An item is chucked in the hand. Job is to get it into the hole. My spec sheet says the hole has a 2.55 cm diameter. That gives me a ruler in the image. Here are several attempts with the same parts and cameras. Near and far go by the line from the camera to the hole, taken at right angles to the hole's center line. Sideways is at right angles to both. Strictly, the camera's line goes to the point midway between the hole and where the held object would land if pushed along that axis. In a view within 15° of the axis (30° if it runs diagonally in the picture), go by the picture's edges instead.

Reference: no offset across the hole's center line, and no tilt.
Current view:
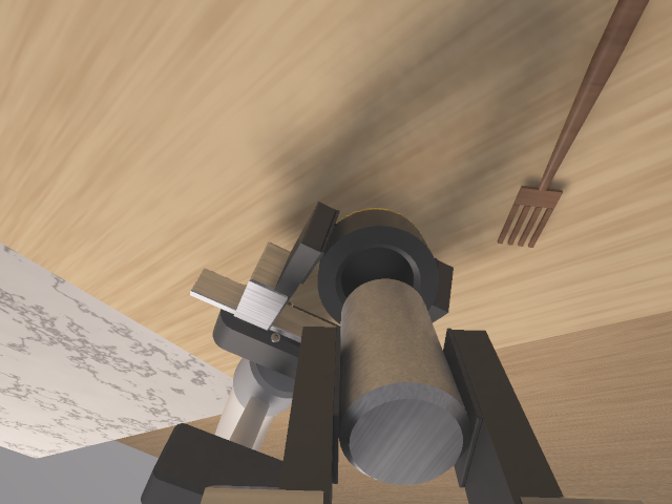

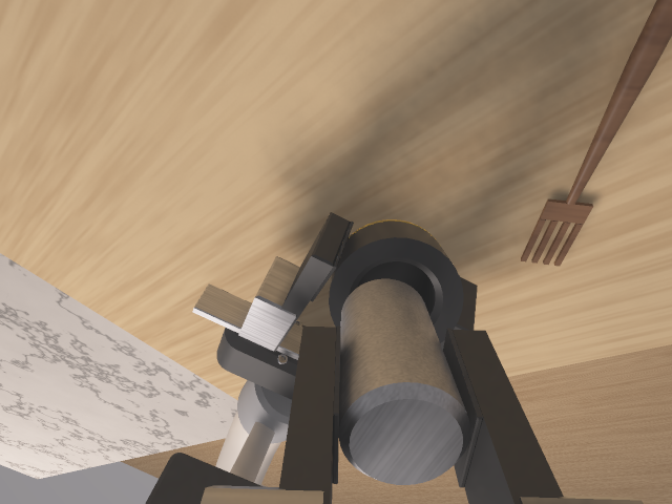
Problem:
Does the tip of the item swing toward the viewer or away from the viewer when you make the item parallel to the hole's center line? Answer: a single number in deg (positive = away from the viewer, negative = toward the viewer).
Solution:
3

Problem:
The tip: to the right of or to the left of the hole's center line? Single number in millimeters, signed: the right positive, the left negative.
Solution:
-4.3

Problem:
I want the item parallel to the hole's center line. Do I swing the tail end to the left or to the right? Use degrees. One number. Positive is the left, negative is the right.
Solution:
1

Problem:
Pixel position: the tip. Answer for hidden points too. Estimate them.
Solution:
(383, 314)

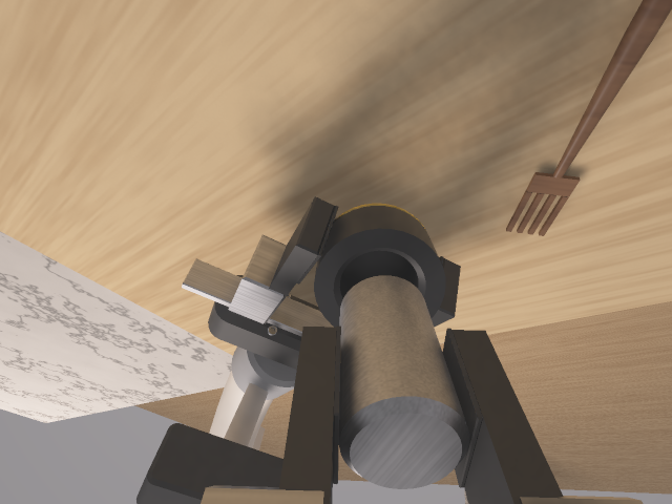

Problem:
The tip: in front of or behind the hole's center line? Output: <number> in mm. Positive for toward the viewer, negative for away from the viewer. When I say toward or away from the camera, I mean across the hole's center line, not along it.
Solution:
-0.1

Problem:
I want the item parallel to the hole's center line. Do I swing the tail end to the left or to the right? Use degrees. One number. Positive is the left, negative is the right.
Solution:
1

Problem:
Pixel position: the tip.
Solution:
(382, 309)

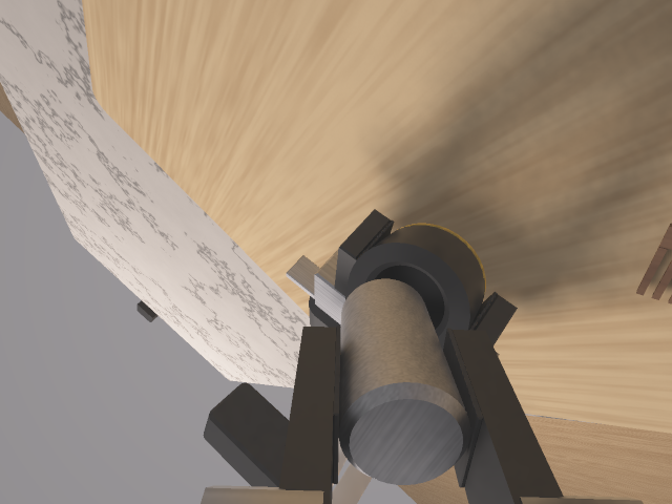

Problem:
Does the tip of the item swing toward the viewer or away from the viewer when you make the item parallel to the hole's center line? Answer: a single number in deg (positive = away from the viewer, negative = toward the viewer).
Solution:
-17

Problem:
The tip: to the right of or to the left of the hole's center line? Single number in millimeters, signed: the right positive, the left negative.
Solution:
-2.6

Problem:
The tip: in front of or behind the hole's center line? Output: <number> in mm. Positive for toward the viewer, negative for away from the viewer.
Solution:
1.3

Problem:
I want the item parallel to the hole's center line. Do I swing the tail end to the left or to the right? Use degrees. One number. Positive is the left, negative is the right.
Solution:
24

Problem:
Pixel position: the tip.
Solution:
(383, 314)

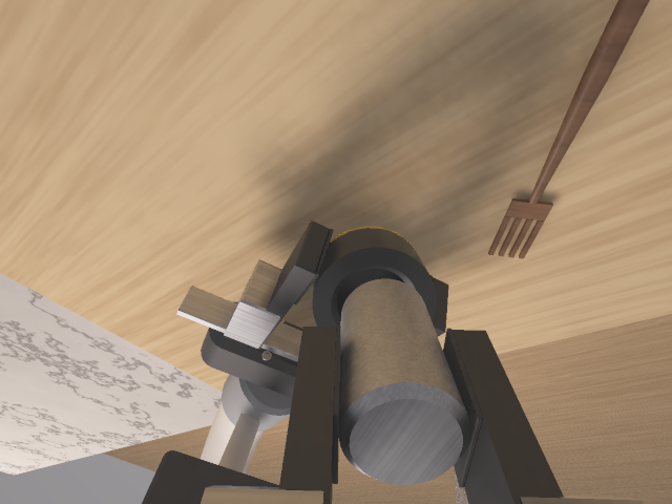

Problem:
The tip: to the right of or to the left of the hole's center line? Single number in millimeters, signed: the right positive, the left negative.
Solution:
2.0

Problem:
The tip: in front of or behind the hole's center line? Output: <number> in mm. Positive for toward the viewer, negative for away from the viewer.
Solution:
5.1

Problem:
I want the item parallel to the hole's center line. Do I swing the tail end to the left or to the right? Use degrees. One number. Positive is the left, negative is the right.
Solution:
-2

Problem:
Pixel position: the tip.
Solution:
(383, 314)

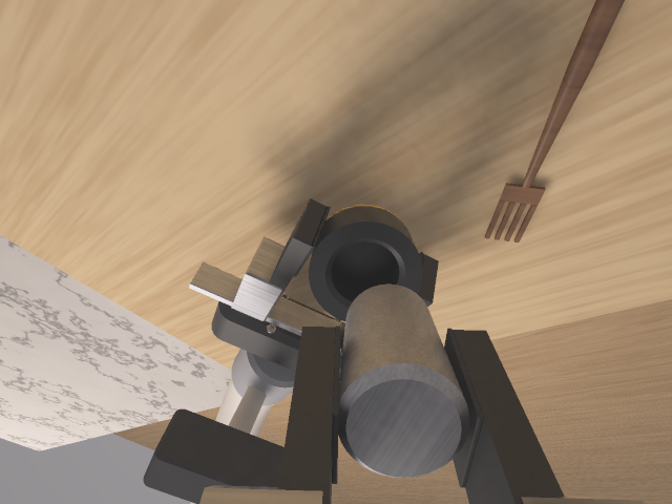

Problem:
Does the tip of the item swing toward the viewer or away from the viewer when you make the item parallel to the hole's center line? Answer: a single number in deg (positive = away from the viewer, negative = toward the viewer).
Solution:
-8

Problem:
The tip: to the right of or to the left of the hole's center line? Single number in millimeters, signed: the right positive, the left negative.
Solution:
5.1

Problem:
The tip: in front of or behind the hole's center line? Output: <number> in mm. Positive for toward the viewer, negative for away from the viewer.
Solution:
-1.8

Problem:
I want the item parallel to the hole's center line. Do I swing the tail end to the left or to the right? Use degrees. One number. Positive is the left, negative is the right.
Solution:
-1

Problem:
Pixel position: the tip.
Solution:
(387, 321)

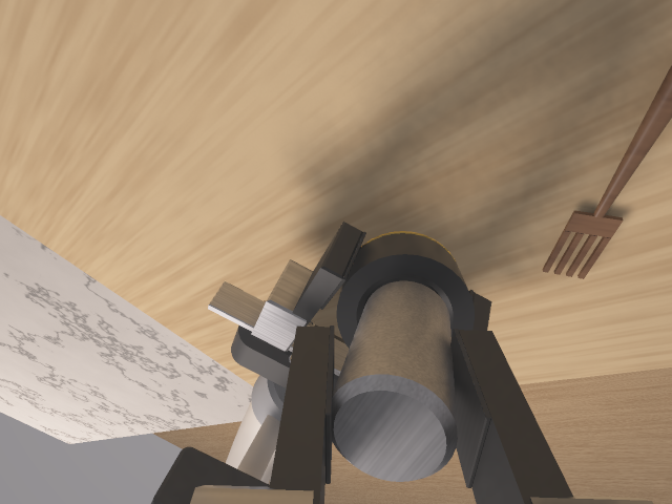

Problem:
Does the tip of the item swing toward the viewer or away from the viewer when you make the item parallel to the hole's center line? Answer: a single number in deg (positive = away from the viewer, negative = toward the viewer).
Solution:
-2

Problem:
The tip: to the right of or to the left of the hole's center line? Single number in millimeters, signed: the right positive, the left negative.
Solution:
0.7

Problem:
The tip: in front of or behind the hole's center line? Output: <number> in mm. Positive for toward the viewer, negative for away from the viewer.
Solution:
2.5

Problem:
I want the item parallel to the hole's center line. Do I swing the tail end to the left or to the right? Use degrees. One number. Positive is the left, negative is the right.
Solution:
-6

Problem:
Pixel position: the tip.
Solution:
(406, 317)

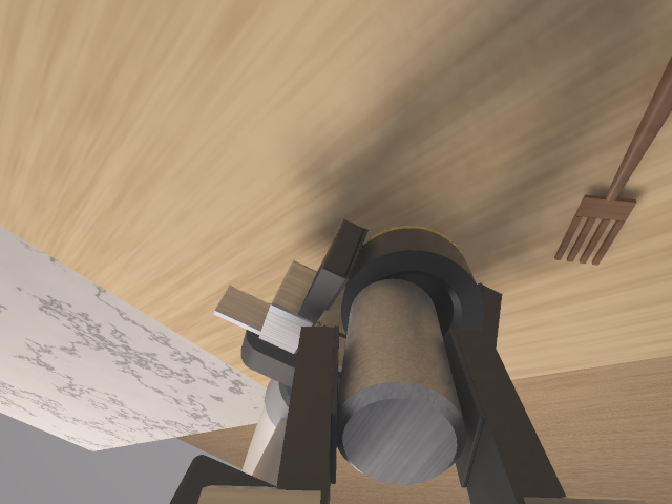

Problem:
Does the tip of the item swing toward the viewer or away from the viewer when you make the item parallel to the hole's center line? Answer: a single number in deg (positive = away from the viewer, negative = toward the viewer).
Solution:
0

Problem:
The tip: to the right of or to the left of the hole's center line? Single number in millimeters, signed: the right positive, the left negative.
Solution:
-5.4

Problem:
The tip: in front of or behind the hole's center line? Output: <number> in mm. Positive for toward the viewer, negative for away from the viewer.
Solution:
1.2

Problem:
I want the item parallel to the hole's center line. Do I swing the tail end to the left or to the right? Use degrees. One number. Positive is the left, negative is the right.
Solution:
1

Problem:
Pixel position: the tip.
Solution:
(392, 314)
